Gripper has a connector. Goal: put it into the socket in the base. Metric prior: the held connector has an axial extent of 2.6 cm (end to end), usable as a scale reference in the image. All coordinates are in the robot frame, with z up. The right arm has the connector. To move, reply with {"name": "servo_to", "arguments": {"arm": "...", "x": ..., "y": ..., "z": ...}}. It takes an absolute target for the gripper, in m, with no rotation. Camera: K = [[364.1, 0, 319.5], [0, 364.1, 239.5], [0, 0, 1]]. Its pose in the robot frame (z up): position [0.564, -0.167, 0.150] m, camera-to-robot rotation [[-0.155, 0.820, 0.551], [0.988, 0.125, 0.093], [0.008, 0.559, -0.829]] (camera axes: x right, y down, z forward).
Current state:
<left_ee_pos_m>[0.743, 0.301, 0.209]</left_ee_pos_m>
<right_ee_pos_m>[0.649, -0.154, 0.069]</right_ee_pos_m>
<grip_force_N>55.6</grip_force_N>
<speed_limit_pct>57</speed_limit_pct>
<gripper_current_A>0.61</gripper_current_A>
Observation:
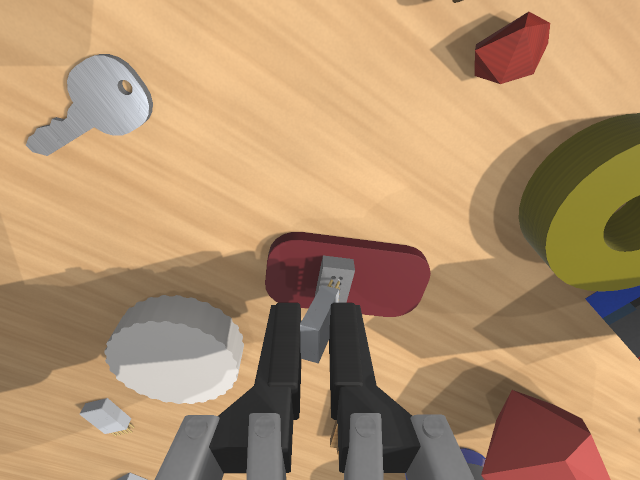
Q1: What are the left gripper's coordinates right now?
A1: [0.743, 0.301, 0.209]
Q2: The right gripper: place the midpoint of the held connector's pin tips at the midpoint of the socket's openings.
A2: {"name": "servo_to", "arguments": {"arm": "right", "x": 0.649, "y": -0.154, "z": 0.067}}
